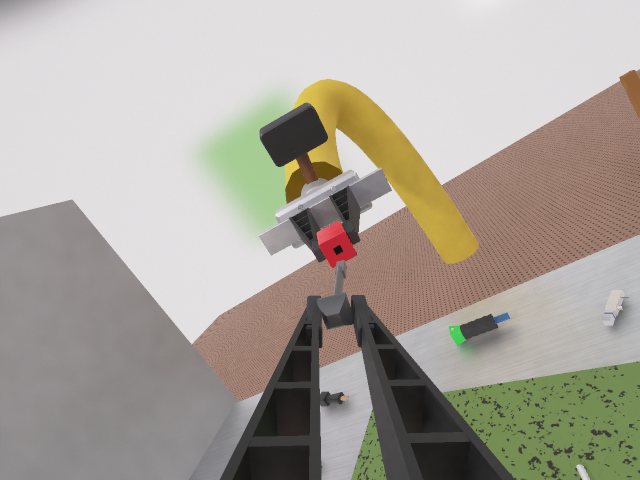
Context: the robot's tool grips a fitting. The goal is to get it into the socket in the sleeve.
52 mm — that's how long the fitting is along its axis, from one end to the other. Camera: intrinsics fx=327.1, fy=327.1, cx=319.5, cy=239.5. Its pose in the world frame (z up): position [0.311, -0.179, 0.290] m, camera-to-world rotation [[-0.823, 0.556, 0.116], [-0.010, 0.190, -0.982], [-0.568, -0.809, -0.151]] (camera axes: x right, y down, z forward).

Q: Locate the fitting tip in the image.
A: [341, 264]

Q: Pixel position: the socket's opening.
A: [338, 250]

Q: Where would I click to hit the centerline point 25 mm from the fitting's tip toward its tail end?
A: [339, 286]

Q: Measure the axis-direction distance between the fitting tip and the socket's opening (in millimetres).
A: 24

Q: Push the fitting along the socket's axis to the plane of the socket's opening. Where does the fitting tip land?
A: [336, 249]

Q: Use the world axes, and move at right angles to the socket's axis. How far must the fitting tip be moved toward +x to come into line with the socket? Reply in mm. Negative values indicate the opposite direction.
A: -1

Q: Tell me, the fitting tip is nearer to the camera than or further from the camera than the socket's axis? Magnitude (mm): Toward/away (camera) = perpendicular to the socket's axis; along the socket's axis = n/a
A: 1 mm nearer

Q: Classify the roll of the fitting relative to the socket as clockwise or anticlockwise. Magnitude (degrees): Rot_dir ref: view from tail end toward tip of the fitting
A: Hard to tell from this view: probably between 19° clockwise and 15° anticlockwise. A closer look or another angle would help.

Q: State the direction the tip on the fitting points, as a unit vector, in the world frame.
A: [-0.17, -0.98, 0.07]

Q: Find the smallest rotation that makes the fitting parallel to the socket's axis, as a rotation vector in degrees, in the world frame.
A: [-4, 1, 10]

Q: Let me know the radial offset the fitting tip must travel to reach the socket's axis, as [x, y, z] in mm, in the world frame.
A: [-0.5, -0.1, -1.0]

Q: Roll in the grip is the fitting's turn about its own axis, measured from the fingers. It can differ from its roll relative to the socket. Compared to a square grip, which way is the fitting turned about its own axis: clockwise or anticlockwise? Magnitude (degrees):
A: Unclear from this view: probably between 8° clockwise and 26° anticlockwise. I'd look again from closer, or from another side.
